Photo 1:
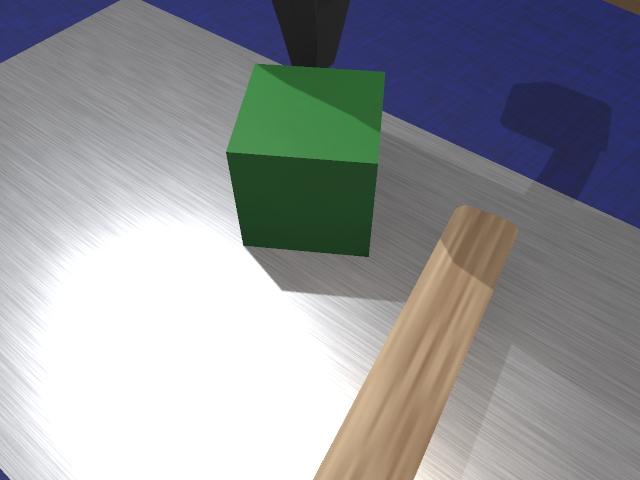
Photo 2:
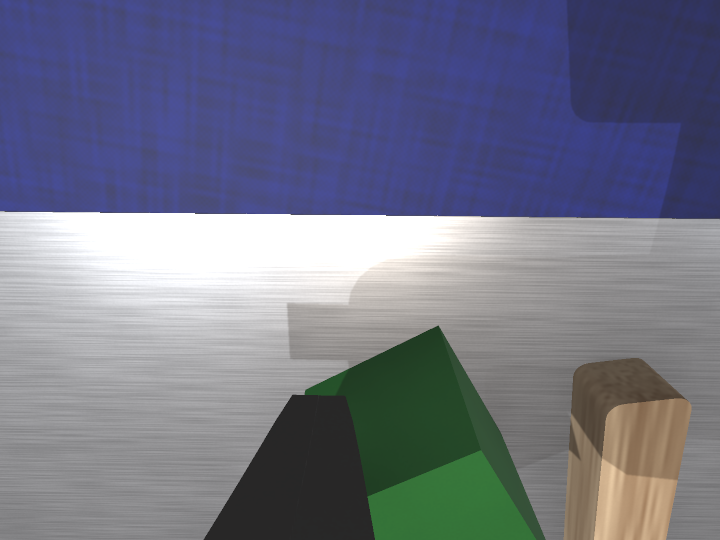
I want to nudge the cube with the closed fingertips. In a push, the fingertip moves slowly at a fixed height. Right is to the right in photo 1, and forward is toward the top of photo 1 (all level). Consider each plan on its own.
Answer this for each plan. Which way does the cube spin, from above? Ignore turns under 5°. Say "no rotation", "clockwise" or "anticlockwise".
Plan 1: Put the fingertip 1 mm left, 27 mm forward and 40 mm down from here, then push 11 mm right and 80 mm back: clockwise
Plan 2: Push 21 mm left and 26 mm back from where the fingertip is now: anticlockwise
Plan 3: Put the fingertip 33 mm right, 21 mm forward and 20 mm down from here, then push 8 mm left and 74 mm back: clockwise
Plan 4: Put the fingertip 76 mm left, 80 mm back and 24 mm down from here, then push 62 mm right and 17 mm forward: anticlockwise
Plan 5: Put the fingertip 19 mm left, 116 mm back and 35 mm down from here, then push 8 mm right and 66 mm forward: clockwise
